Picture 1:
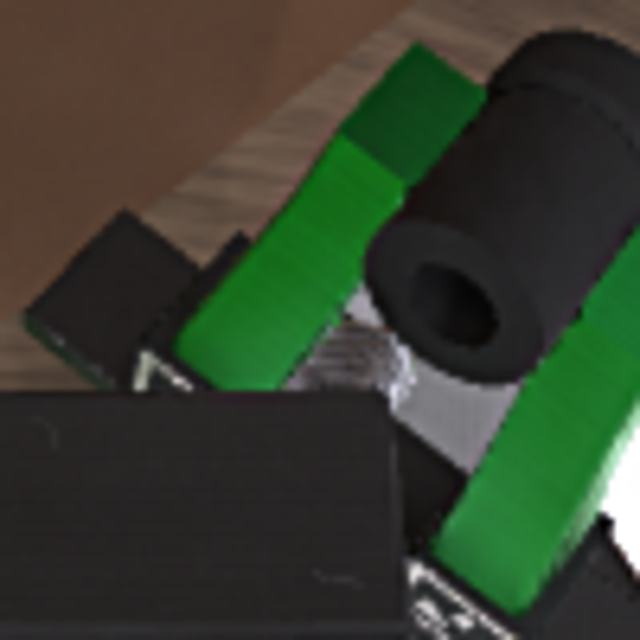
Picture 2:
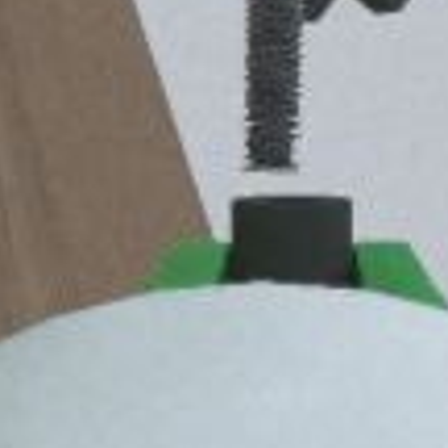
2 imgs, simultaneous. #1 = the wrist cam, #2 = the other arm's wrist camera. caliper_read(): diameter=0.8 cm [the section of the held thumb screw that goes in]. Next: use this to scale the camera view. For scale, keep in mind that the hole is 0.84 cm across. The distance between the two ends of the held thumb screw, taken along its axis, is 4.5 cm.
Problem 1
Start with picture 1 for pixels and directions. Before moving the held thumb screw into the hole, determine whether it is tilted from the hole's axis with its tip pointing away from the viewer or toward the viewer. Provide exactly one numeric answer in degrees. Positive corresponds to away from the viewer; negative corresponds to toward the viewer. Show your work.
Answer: If it were straight, the held thumb screw would be seen about 55° from end-on
It's seen about 50° from end-on
Its tail end leans 55 - 50 = 5° toward the viewer, so its tip points away from the viewer
Answer: 5
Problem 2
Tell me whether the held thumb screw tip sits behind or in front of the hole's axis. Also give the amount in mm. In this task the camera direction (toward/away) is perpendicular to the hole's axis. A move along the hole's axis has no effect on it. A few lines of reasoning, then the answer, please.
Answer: Picture 1: tip at [371, 358], hole at [451, 305]
Picture 2: tip at [270, 172], hole at [291, 200]
Let g be the gap along the axis, d the offset away from picture 1's camera, and s the offset to the right in picture 1
s ≈ -2.2 mm
In picture 1 it looks 7.2 mm out along the axis: 0.79 g + 0.61 d + 0.01 s = 7.2
In picture 2 it looks 3.6 mm out along the axis: 0.99 g - 0.1 d - 0.01 s = 3.6
Solving: g = 4.3 mm, d = 6.3 mm
Answer: Behind, 6.3 mm
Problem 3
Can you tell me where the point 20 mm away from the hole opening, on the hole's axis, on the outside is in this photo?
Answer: [309, 477]
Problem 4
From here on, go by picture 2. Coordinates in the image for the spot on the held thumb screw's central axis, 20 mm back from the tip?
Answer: [274, 16]
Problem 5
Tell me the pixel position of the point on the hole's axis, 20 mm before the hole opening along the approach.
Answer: [291, 49]
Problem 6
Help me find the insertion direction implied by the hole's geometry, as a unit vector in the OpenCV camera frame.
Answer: [0.00, 1.00, 0.05]
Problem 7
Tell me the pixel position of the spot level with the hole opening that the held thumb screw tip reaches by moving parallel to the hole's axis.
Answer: [270, 205]
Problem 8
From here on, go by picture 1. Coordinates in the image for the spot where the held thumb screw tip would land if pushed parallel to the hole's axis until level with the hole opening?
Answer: [399, 325]
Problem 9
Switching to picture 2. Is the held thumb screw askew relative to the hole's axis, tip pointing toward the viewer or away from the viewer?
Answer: Toward
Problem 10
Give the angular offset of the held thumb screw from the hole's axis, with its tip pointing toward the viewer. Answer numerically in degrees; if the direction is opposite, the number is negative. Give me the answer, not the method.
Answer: 6
